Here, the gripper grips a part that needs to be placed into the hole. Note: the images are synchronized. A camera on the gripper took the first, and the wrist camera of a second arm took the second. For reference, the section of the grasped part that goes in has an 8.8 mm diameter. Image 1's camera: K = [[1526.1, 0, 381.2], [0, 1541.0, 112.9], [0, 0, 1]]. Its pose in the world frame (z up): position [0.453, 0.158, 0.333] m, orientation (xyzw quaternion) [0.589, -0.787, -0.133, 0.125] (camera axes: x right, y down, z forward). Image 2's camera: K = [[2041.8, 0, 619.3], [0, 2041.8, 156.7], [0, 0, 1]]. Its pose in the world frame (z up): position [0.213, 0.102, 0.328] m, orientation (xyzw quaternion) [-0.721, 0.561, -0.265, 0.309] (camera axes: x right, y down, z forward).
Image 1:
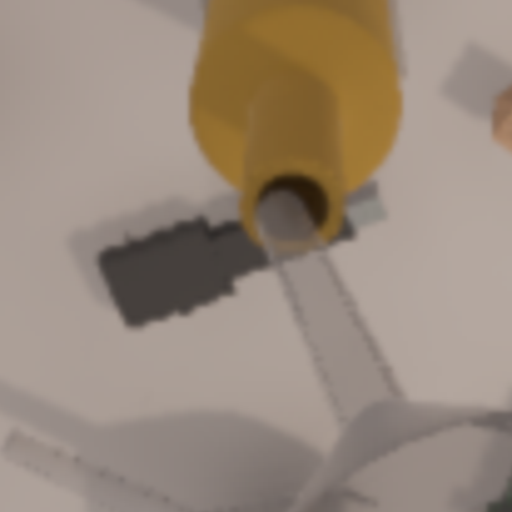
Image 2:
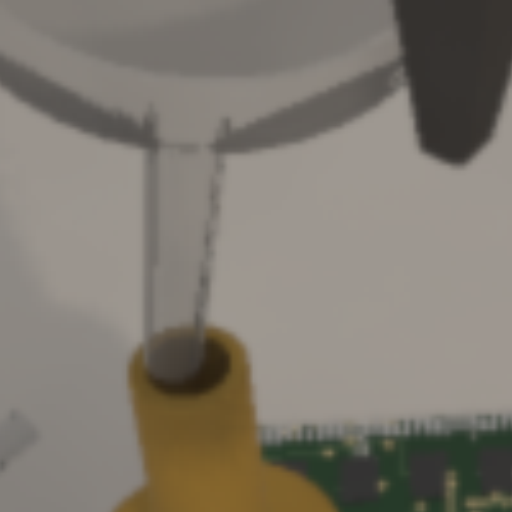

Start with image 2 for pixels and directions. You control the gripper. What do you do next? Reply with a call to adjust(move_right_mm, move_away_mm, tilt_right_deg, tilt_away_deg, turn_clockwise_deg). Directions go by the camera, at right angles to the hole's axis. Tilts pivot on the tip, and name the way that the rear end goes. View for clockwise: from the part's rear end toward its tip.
adjust(1.7, -1.0, -6, 14, 0)
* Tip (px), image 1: [279, 214]
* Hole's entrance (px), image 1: [292, 207]
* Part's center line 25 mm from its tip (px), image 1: [325, 311]
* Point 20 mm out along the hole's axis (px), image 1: [290, 272]
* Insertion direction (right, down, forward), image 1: [-0.04, -0.36, 0.93]
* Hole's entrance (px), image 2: [188, 365]
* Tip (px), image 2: [172, 356]
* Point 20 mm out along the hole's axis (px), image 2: [170, 251]
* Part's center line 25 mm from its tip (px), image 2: [179, 248]
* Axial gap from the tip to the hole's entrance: 1 mm
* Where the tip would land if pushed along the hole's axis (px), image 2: [173, 362]
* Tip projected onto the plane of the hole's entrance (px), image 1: [279, 210]
